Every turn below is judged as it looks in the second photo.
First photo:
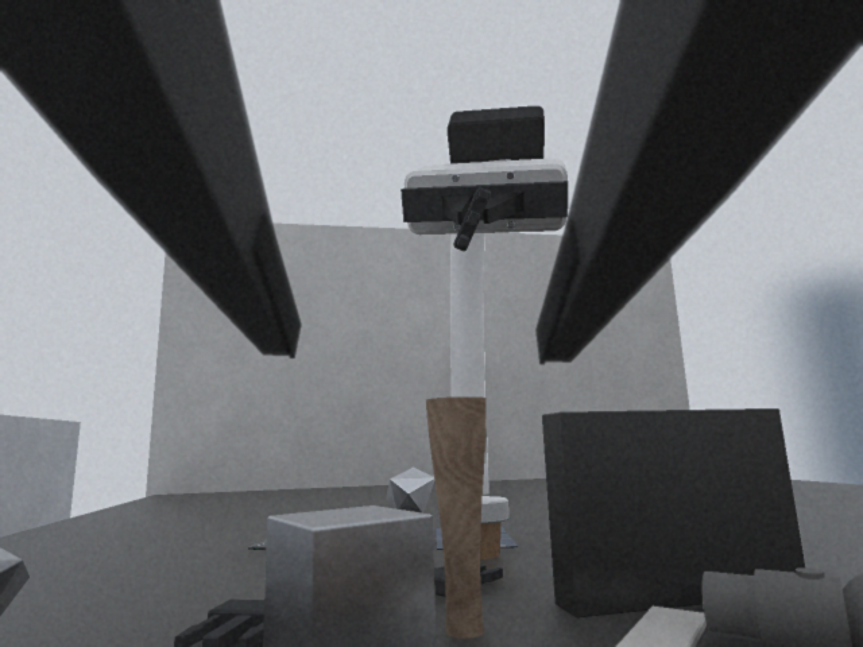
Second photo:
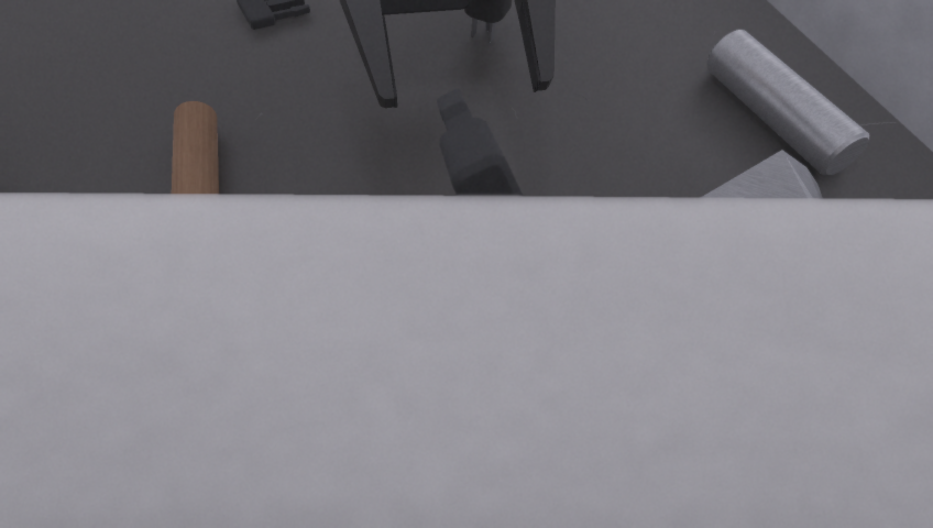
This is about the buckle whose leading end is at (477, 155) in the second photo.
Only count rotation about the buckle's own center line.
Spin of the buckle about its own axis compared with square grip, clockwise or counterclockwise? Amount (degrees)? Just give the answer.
25 degrees counterclockwise

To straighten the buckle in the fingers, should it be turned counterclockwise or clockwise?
Clockwise
